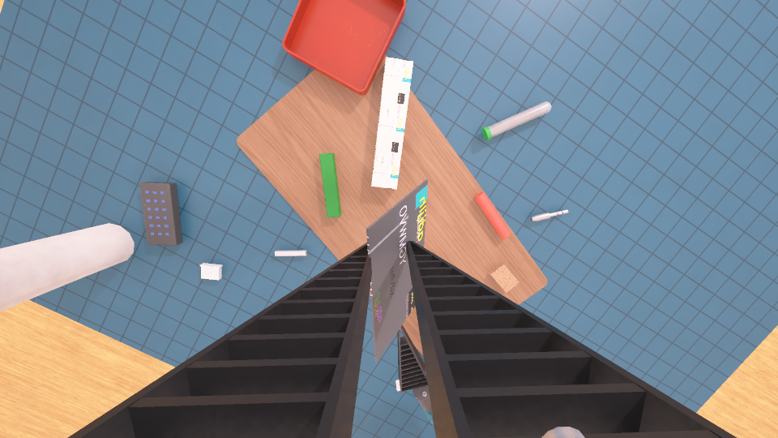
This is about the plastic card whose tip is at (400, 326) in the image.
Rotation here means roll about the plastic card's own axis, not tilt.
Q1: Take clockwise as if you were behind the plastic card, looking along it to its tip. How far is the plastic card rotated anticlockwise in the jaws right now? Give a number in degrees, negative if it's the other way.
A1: -32
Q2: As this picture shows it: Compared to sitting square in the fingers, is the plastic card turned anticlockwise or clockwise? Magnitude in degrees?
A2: 32° clockwise
